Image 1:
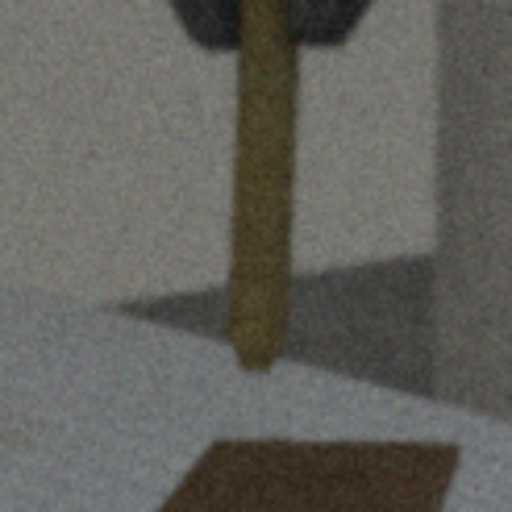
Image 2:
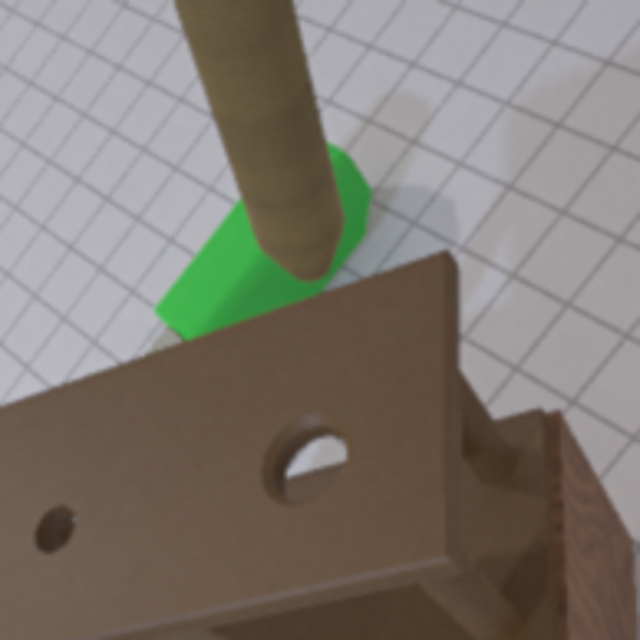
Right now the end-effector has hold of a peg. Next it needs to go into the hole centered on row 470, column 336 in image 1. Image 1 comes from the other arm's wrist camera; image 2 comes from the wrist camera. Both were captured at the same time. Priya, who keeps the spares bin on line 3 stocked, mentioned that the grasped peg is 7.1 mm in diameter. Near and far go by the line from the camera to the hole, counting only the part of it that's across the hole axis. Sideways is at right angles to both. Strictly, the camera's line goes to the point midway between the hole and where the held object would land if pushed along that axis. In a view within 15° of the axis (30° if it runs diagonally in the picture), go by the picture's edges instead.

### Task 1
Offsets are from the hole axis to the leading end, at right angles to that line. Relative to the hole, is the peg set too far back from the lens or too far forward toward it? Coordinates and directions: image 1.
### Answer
Too far back from the lens, 8 mm.

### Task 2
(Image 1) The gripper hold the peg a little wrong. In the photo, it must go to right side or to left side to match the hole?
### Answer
Right side

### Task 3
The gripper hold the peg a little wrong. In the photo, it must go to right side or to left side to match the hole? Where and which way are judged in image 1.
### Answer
Right side

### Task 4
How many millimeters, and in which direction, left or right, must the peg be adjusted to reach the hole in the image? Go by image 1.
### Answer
9 mm, right

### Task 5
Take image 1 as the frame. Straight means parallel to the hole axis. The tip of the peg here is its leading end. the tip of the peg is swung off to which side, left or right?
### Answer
left

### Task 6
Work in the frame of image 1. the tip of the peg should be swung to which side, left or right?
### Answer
right

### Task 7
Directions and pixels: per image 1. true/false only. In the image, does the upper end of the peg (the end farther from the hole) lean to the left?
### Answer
false

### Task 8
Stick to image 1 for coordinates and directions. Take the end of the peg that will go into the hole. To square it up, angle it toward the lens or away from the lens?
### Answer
Away from the lens

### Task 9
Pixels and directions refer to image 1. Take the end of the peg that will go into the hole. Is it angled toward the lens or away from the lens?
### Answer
Toward the lens
